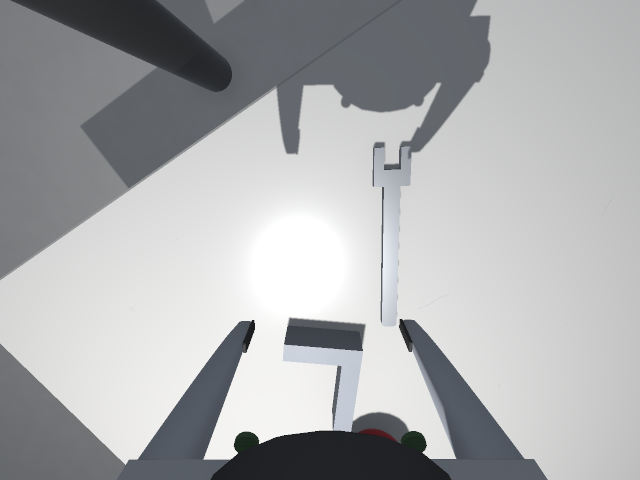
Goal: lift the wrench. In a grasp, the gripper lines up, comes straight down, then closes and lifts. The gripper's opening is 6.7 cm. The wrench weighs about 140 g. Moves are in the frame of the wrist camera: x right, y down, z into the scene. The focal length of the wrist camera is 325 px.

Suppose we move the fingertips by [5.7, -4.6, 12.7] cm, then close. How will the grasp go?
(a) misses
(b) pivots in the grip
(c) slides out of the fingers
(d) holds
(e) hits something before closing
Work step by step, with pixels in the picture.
Open fingertips: [350, 232] and [429, 231]
Their height above the table: 0.2 cm
Way in: clear.
The fingers overlap it by 0.6 cm from their tips.
Width at the pads: 1.2 cm
Once gripped, the pads press on it head-on.
Weight: about 140 g
Center of mass: [390, 234], 0.2 cm horizontally from the middle of where it's gripped
The pads can hold that.
Answer: d

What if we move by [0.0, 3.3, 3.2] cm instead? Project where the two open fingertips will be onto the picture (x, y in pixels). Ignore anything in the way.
[266, 368] and [385, 367]

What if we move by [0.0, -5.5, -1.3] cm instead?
[249, 202] and [406, 200]

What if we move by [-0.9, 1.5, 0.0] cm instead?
[235, 356] and [379, 355]
